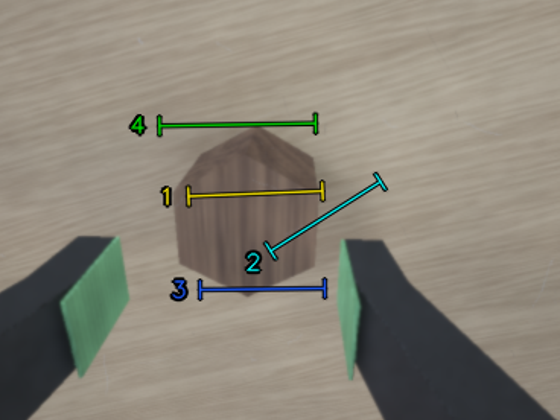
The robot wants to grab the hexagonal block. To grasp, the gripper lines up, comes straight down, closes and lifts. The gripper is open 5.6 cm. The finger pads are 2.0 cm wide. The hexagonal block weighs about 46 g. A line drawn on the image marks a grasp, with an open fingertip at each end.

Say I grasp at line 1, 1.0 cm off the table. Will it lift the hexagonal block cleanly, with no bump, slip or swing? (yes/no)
yes
